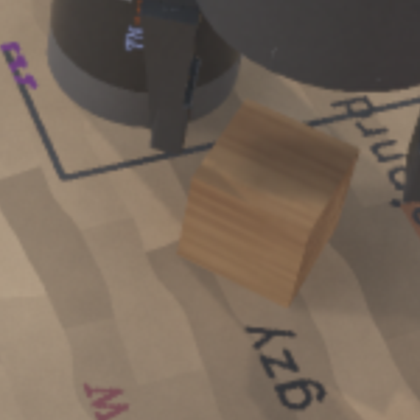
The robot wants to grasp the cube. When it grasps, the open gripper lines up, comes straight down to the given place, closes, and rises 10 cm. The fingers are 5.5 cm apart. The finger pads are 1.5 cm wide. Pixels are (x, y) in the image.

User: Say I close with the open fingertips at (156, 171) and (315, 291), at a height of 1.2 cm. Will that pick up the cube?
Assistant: Yes
